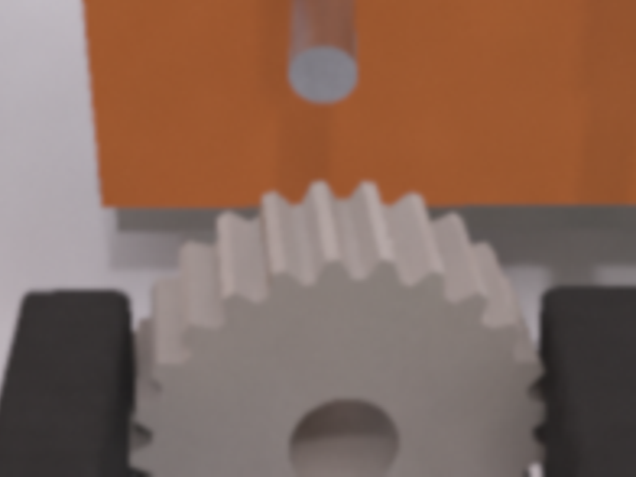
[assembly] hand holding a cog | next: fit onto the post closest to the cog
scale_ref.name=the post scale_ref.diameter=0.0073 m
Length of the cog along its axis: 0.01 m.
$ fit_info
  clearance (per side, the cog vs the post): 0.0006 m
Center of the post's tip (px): (323,74)
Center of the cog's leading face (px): (329,356)
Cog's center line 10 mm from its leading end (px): (343,444)
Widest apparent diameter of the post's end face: 69 px
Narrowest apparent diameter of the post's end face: 56 px
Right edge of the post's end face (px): (357,74)
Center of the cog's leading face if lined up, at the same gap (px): (324,356)
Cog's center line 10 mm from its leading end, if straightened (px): (329,461)
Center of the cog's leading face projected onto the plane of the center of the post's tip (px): (326,74)
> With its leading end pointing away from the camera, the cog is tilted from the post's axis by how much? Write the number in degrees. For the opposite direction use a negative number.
9
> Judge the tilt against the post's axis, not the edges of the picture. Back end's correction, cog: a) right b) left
b
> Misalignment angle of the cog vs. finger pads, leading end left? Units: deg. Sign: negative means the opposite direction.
6
